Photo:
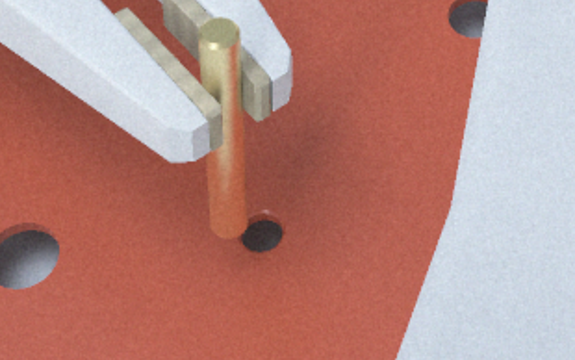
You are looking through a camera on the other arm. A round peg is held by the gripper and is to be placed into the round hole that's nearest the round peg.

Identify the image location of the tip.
[229, 224]
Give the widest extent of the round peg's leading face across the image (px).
38 px
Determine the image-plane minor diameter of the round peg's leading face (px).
31 px
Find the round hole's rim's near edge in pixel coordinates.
[266, 249]
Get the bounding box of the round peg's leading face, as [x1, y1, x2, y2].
[210, 208, 248, 240]
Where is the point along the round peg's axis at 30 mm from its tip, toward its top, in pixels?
[220, 53]
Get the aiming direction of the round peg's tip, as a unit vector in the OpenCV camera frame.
[-0.08, 0.70, 0.71]
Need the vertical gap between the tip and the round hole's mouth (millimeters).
10.2 mm
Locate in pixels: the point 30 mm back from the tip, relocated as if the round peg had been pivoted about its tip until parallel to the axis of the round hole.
[188, 76]
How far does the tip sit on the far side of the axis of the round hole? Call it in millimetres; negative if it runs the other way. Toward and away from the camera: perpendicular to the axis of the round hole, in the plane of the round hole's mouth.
-3.8
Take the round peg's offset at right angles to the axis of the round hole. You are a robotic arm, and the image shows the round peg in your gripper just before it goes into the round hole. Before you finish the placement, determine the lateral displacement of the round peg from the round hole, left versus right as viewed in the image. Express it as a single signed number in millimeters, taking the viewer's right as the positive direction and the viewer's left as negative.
-3.2 mm
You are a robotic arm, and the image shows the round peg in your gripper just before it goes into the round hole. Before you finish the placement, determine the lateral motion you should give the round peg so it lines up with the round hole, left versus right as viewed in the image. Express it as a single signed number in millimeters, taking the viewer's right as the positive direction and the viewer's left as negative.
+3.2 mm
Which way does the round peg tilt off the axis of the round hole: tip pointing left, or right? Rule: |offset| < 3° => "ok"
Left
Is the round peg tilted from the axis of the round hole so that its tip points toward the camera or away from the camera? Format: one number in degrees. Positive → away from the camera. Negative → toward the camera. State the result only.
-3.5
